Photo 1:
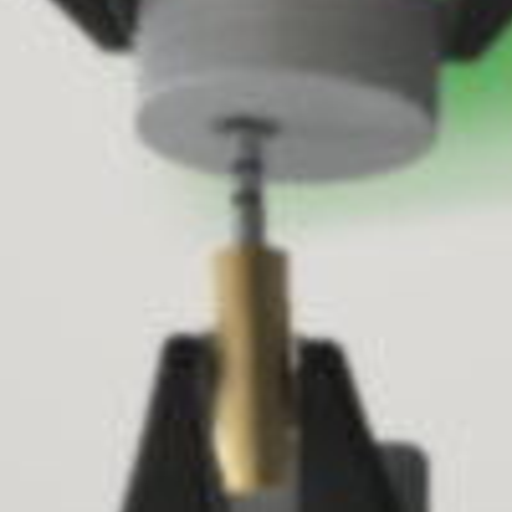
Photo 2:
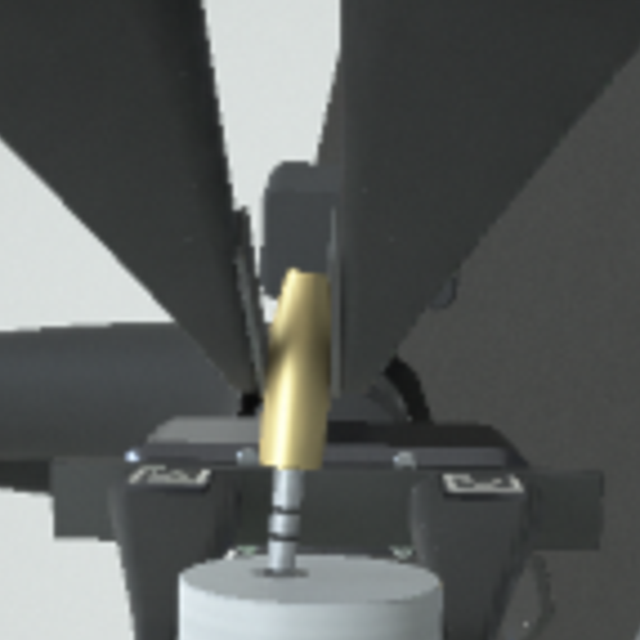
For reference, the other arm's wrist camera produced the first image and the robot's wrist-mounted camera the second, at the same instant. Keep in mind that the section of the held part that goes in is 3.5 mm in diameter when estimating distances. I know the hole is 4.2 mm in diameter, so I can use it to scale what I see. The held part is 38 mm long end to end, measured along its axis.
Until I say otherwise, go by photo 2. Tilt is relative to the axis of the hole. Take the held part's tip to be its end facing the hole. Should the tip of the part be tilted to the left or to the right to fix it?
The tip should be tilted to the right.
